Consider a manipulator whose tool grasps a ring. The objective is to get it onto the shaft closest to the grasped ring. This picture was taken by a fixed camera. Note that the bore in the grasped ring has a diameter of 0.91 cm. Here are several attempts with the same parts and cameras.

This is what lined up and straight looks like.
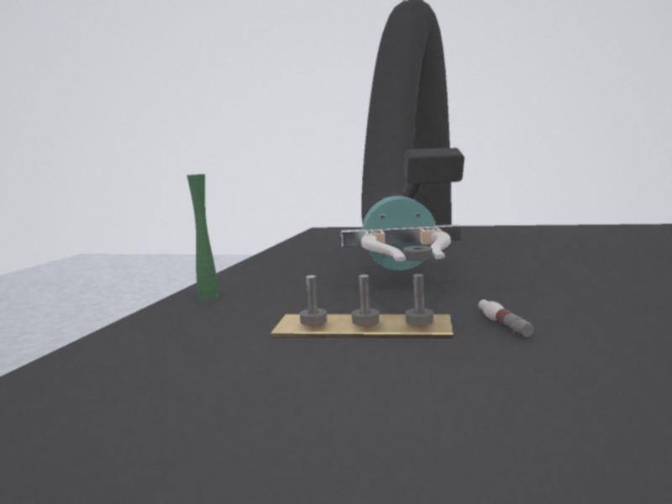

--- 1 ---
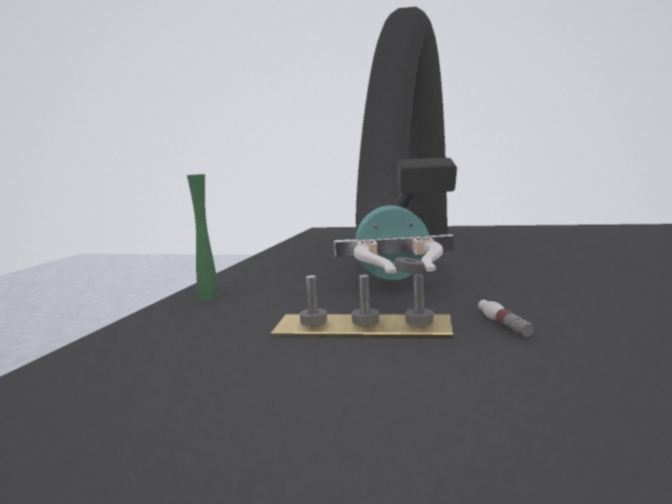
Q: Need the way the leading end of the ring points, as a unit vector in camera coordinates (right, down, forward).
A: [-0.13, 0.97, 0.18]

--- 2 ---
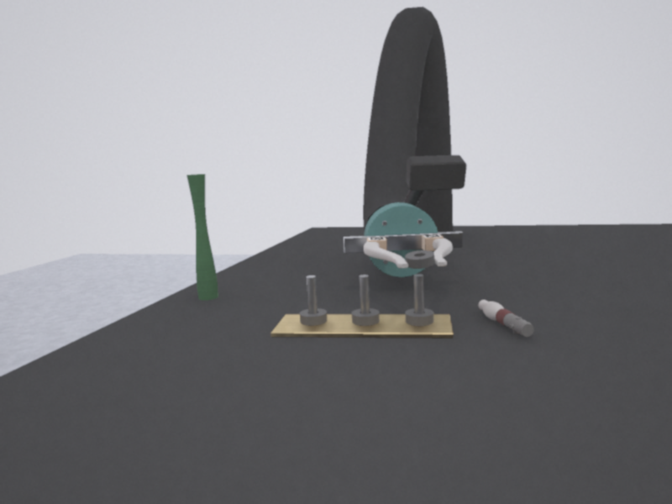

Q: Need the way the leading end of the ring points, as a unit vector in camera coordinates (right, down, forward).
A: [0.14, 0.95, 0.28]

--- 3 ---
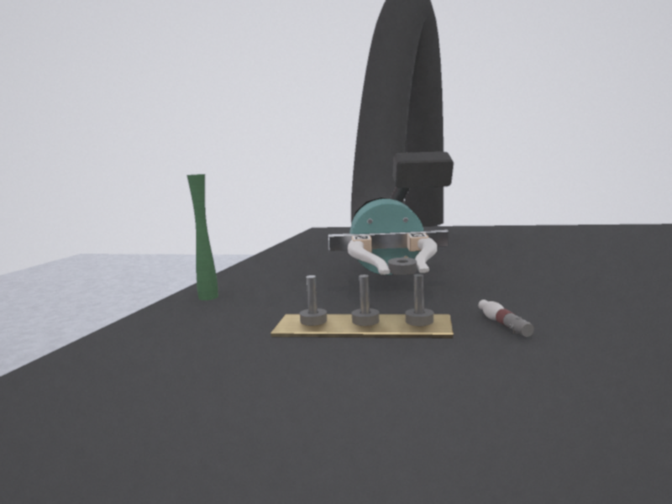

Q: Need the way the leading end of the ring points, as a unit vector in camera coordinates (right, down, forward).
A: [0.04, 0.97, 0.24]

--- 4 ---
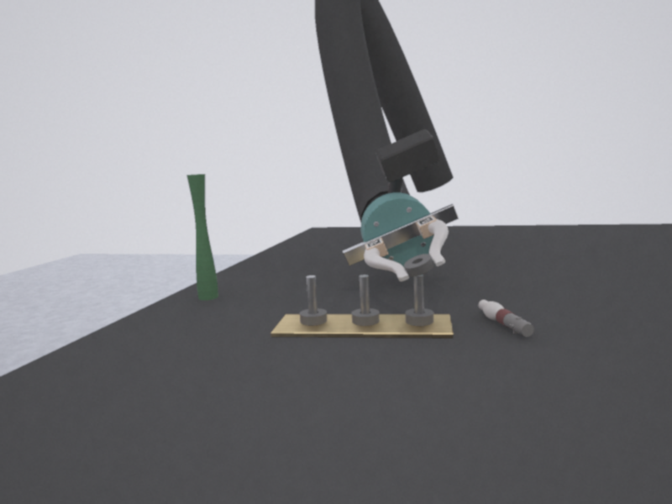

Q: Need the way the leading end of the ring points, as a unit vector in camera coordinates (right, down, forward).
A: [0.40, 0.87, 0.28]

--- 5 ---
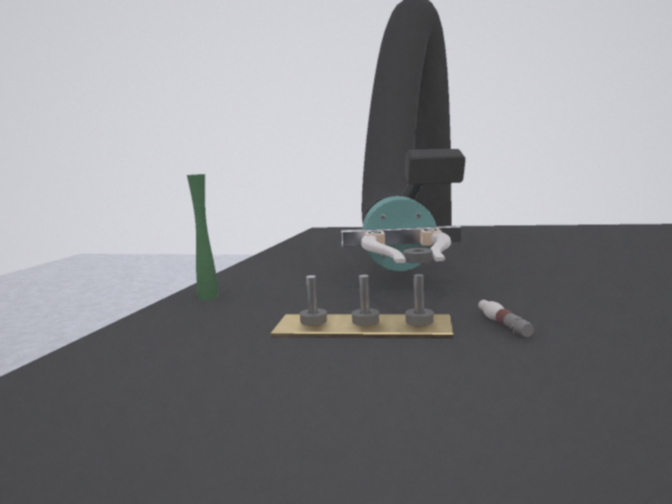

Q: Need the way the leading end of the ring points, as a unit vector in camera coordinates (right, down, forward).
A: [0.05, 0.98, 0.19]

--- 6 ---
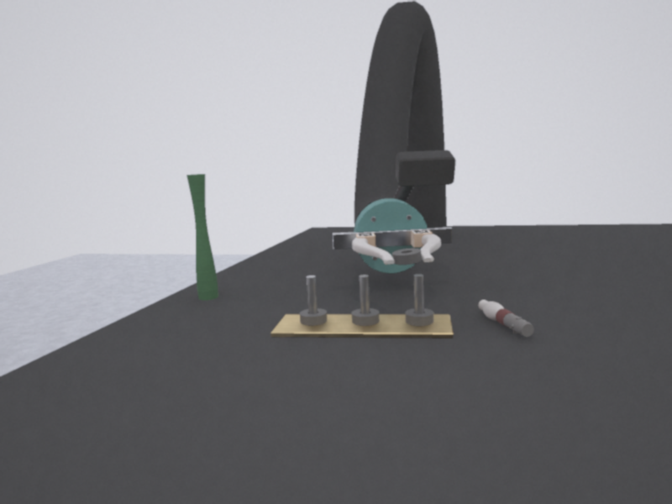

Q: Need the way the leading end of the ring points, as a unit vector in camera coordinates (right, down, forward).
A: [0.14, 0.97, 0.20]

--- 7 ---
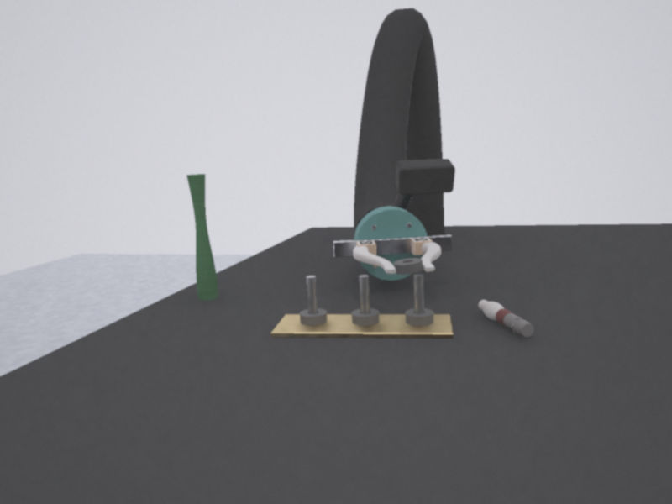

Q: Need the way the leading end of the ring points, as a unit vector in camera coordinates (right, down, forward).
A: [0.15, 0.97, 0.18]
